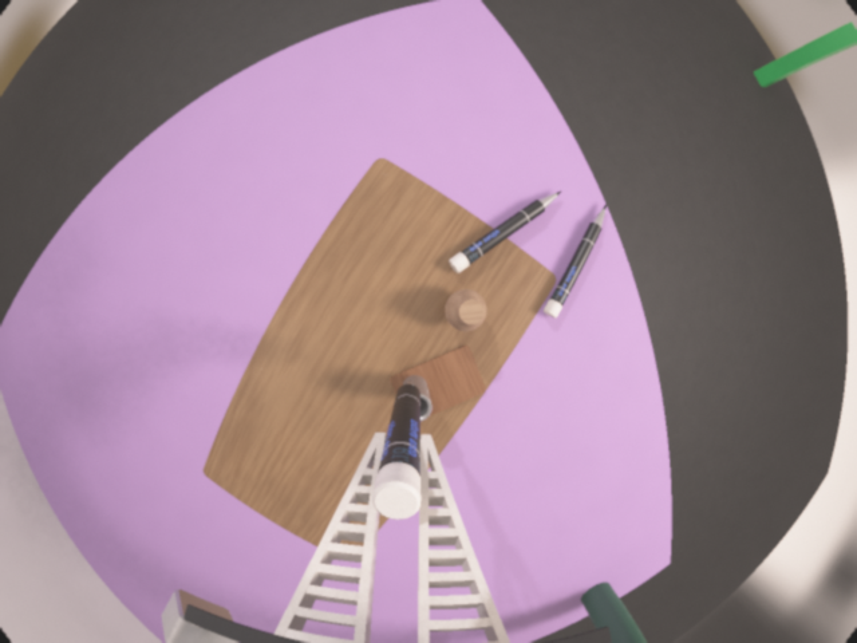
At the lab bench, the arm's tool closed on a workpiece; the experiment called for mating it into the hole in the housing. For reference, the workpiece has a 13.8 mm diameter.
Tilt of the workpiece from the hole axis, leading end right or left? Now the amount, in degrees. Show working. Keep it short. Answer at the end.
Leading end at (410, 381)
50 mm back along its center line: (406, 408)
If it were straight, that would be at (411, 408)
The difference has a component of 4.3 px left
At about 1.99 px/mm, that's 4.3 / 1.99 = 2.2 mm
Its back end leans asin(2.2 / 50) = 3° that way, so its leading end points right
=> 3° right
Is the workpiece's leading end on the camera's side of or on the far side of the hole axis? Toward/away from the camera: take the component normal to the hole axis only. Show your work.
Leading end at (410, 381), hole at (416, 408)
Gap along the axis ≈ 18.3 mm
Pushed straight in, it lands at (409, 374)
Its miss has a component of 33.6 px towards the camera
Scale that way ≈ 1.33 px/mm
Offset = 33.6 / 1.33 = 25.3 mm
=> camera's side
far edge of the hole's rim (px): (417, 418)
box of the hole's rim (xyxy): [405, 397, 428, 418]
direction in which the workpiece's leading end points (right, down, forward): [-0.02, -0.09, 1.00]
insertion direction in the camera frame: [-0.07, -0.09, 0.99]
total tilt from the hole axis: 2°
